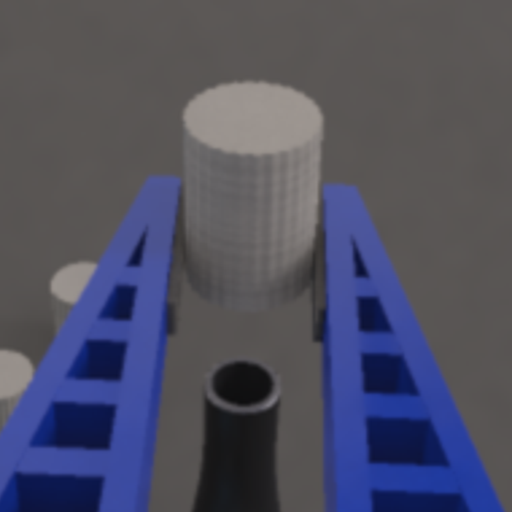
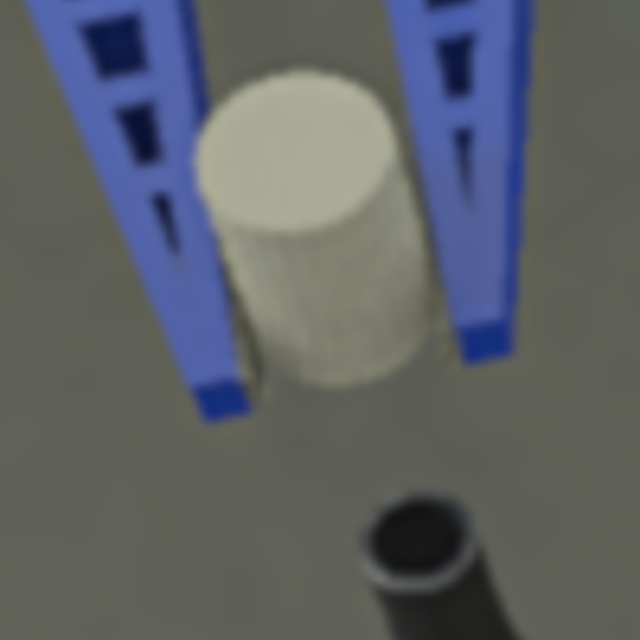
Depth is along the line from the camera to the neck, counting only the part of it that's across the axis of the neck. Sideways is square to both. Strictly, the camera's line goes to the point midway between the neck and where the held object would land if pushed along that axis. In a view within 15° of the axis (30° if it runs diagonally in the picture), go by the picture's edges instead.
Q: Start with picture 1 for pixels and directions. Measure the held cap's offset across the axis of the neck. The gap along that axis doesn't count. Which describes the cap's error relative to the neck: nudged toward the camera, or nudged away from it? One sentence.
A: It's nudged toward the camera.
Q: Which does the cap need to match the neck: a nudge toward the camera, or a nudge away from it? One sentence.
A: It needs a nudge away from the camera.
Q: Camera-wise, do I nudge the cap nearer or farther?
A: farther
